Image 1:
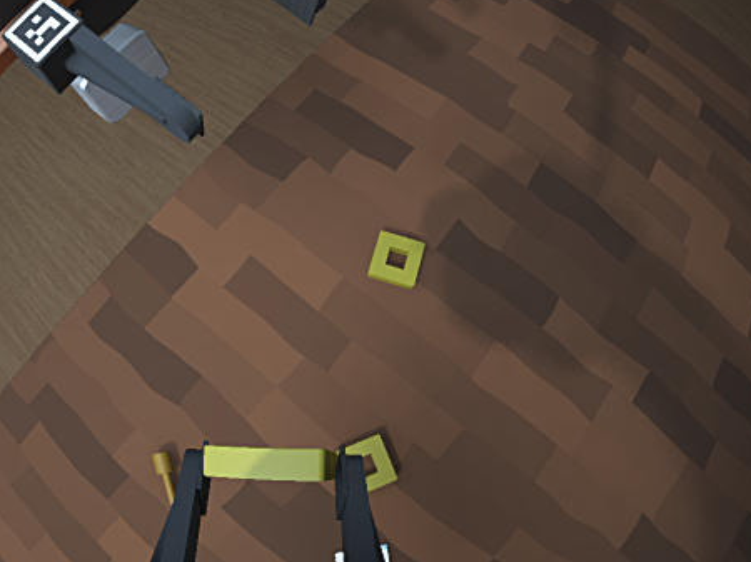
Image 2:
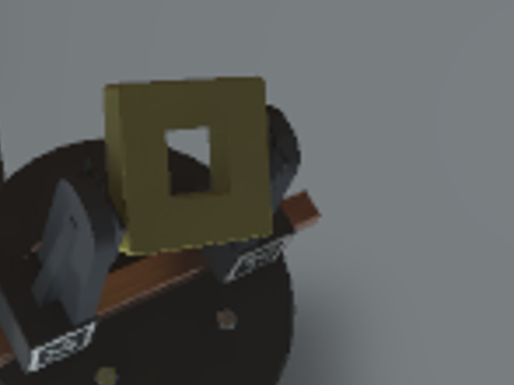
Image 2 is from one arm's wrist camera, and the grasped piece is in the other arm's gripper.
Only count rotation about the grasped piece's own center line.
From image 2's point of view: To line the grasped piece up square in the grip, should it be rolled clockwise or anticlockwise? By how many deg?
13.4 degrees anticlockwise
